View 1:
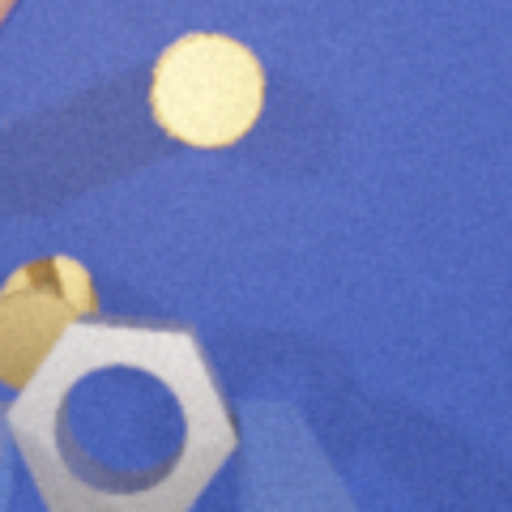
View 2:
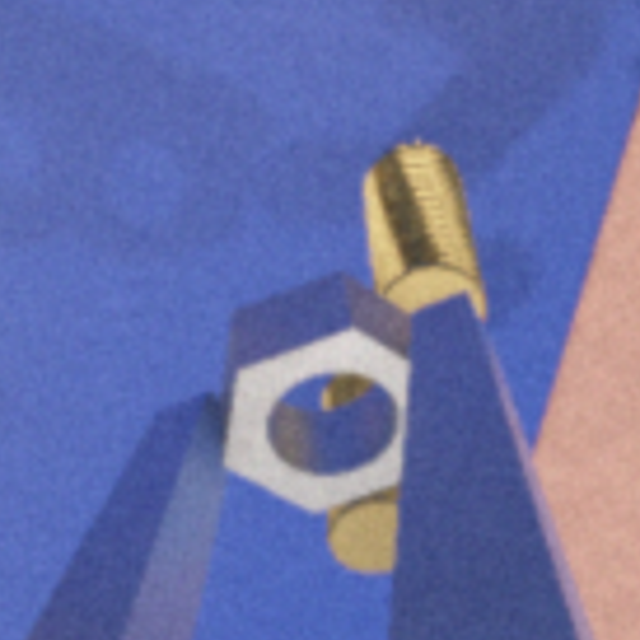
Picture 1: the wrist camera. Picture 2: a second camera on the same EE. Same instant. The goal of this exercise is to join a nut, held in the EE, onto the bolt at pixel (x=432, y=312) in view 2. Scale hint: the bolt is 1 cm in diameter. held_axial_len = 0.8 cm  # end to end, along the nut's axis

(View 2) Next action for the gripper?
Swing the nut's back end 5 deg left, pivoting on its leading end. Shift the nut 9.7 mm right and 1.2 mm farther from the camera. Then slide it straight on.
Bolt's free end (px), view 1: (33, 341)
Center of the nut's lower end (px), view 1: (129, 409)
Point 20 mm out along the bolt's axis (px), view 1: (10, 391)
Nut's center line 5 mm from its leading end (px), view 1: (124, 421)
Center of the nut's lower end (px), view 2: (322, 360)
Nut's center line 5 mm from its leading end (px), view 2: (328, 397)
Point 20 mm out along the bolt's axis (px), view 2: (454, 459)
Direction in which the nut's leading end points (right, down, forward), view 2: [-0.18, -0.56, 0.81]
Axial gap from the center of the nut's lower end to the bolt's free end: 7.1 mm
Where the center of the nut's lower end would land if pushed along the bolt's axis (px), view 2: (320, 311)
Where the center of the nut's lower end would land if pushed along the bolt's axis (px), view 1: (130, 390)
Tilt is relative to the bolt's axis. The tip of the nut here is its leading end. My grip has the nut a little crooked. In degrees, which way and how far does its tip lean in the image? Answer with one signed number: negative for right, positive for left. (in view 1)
-4°
